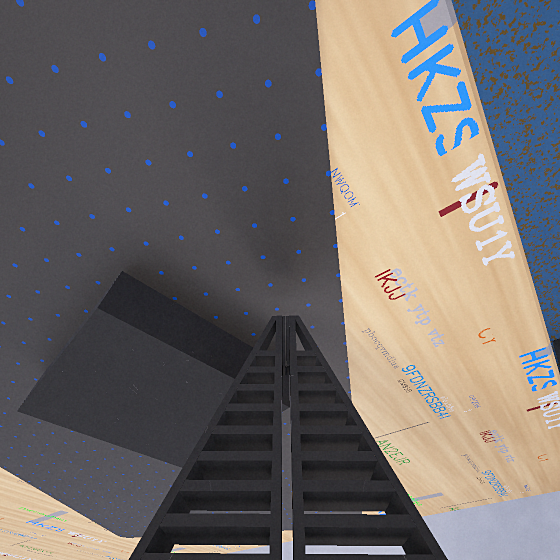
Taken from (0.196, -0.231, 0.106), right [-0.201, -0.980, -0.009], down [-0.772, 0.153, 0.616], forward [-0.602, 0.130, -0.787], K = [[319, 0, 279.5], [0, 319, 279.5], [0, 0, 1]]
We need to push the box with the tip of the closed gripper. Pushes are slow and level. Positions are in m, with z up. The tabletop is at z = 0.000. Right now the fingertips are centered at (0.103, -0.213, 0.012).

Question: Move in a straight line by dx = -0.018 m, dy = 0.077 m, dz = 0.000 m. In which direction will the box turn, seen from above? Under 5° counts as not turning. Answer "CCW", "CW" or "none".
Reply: CCW

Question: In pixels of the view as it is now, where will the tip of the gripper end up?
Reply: (134, 368)

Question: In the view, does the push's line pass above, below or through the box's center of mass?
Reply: Above it

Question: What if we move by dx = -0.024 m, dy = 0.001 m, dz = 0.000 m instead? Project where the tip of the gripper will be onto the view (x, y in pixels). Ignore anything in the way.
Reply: (293, 357)

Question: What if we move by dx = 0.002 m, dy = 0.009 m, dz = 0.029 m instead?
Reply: (257, 382)
